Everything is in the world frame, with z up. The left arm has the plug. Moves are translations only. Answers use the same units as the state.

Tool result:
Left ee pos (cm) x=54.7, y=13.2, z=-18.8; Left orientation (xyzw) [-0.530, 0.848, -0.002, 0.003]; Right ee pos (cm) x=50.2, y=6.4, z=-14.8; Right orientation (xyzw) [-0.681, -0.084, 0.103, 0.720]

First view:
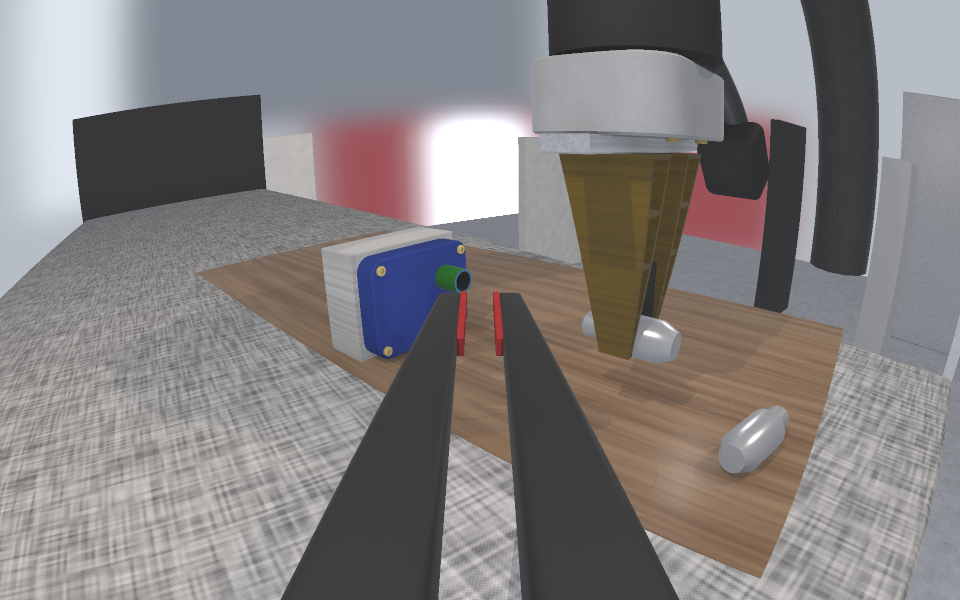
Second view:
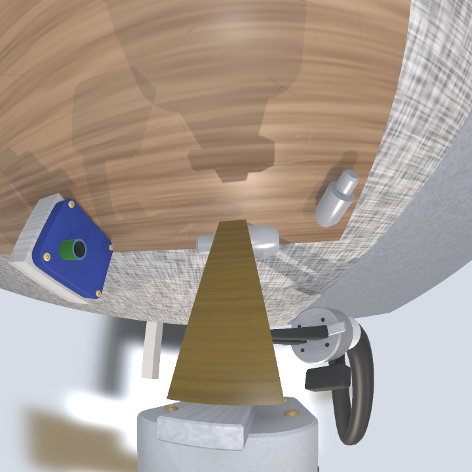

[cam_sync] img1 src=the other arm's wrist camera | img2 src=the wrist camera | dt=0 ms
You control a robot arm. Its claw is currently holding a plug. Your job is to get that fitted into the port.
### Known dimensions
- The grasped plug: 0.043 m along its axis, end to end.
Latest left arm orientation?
[-0.530, 0.848, -0.002, 0.003]

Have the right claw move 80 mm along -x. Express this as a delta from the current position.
x=-8.0, y=0.0, z=0.0
